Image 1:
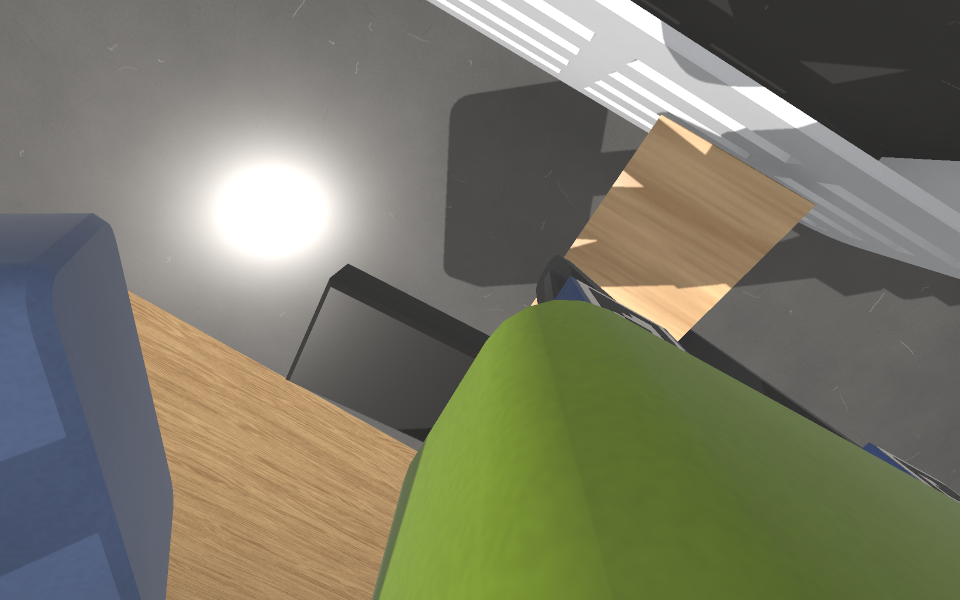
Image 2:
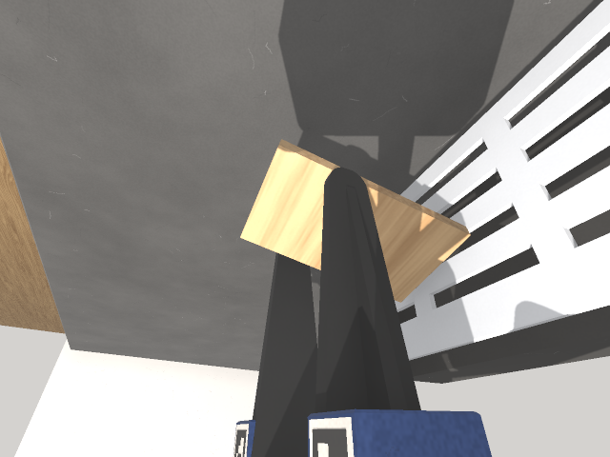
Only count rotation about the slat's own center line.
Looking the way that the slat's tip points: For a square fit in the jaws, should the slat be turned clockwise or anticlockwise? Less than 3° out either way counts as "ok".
Clockwise
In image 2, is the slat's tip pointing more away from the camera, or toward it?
Away
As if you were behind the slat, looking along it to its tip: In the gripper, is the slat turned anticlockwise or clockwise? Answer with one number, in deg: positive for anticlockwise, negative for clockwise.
16
